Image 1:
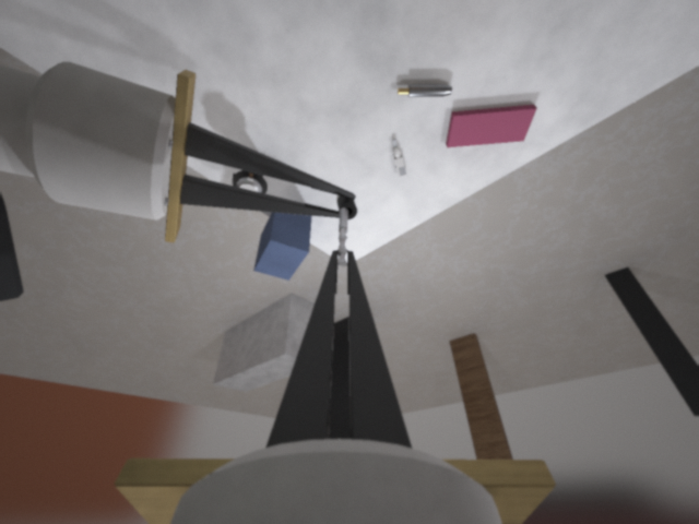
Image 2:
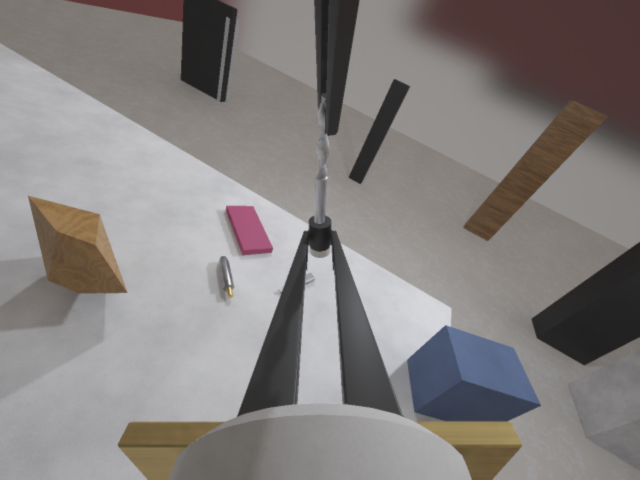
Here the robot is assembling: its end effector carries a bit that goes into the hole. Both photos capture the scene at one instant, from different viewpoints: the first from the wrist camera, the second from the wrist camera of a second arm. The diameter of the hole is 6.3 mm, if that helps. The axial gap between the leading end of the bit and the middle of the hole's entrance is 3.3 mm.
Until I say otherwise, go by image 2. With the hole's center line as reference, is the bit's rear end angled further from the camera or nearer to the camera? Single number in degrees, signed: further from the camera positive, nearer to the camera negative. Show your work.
If it were straight, the bit would be seen about 53° from end-on
It's seen about 46° from end-on
Its rear end leans 53 - 46 = 7° nearer to the camera, so its leading end points further from the camera
So: -7
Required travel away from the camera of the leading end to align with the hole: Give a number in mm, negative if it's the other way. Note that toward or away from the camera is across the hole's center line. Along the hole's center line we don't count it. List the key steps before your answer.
Image 2: leading end at (319, 221), hole at (320, 221)
Image 1: leading end at (343, 211), hole at (348, 211)
Let g be the gap along the axis, d the offset away from image 2's camera, and s the offset to the right in image 2
s ≈ -0.2 mm
In image 2 it looks 0.0 mm out along the axis: 0.8 g + 0.6 d = 0.0
In image 1 it looks -3.4 mm across the axis (right is positive): 0.8 d - 0.59 s = -3.4
Solving: g = 3.3 mm, d = -4.4 mm
So: 4.4
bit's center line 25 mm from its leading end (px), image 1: (343, 227)
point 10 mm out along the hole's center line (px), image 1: (350, 217)
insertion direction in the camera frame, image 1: [-0.13, -0.55, 0.82]
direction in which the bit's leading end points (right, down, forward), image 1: [-0.01, -0.55, 0.84]
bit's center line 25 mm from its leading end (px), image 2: (321, 185)
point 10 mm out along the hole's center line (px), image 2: (320, 207)
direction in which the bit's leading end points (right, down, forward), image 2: [-0.03, 0.67, 0.74]
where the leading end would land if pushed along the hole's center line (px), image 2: (319, 225)
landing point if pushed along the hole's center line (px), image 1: (343, 209)
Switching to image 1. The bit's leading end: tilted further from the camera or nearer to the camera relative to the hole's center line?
further
